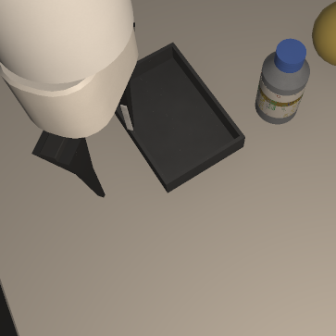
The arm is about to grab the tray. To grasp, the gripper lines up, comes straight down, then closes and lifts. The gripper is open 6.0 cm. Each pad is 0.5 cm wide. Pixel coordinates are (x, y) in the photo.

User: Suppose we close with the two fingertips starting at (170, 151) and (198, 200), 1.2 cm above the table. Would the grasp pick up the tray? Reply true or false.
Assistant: true
